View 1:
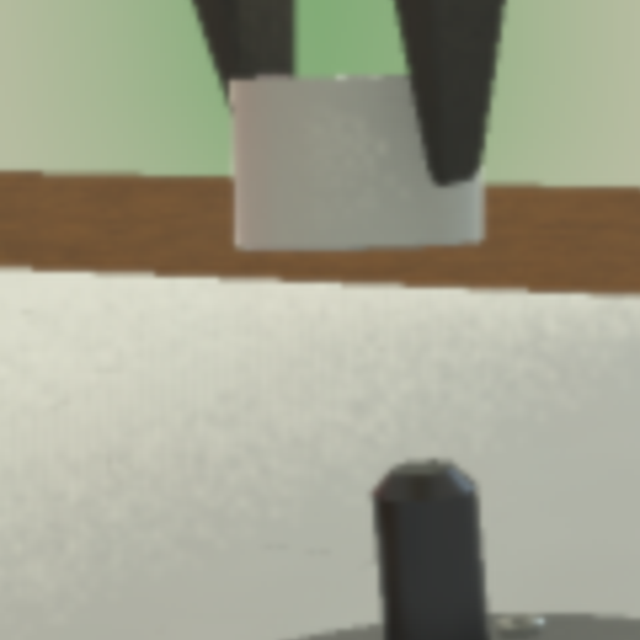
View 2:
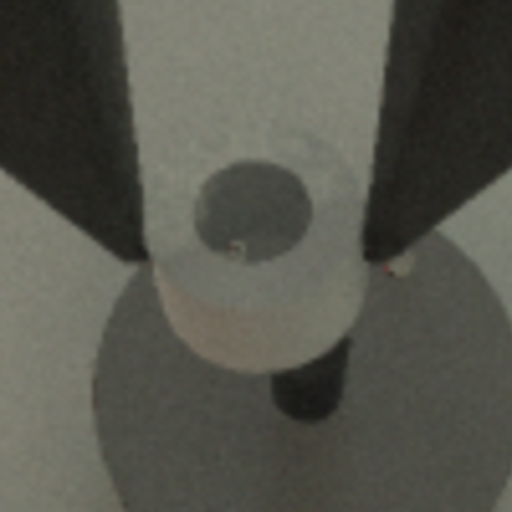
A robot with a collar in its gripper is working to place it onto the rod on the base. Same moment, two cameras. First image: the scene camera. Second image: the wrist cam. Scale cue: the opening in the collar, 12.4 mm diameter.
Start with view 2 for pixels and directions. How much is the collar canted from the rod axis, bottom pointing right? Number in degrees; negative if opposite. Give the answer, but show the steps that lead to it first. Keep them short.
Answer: Bottom at (262, 281)
10 mm back along its center line: (256, 236)
If it were straight, that would be at (261, 247)
The difference has a component of 6.1 px left
At about 9.45 px/mm, that's 6.1 / 9.45 = 0.6 mm
Its upper end leans asin(0.6 / 10) = 3° that way, so its bottom points right
Answer: 3

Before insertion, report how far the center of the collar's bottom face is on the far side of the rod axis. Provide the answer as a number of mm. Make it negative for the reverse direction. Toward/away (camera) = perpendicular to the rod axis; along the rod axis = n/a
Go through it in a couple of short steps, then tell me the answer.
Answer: View 2: bottom at (262, 281), rod at (310, 338)
View 1: bottom at (359, 243), rod at (422, 467)
Let g be the gap along the axis, d the offset away from view 2's camera, and s the offset to the right in view 2
s ≈ -5.7 mm
In view 2 it looks 6.1 mm out along the axis: 0.33 g + 0.94 d + 0.04 s = 6.1
In view 1 it looks 21.1 mm out along the axis: 0.97 g + 0.14 d - 0.17 s = 21.1
Solving: g = 20.8 mm, d = -0.6 mm
Answer: -0.6

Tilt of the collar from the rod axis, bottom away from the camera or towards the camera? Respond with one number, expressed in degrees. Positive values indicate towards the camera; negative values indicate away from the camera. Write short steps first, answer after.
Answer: Bottom at (262, 281)
10 mm back along its center line: (256, 236)
If it were straight, that would be at (261, 247)
The difference has a component of 10.6 px away from the camera
At about 8.67 px/mm, that's 10.6 / 8.67 = 1.2 mm
Its upper end leans asin(1.2 / 10) = 7° that way, so its bottom points towards the camera
Answer: 7
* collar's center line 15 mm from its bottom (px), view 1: (354, 81)
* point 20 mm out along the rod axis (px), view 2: (313, 280)
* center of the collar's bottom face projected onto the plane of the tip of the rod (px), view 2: (264, 341)
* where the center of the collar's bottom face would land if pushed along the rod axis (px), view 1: (378, 461)

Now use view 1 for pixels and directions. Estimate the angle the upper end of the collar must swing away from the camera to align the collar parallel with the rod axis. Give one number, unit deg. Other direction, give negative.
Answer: -7

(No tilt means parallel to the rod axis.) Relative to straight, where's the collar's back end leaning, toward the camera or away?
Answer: It's leaning away from the camera.
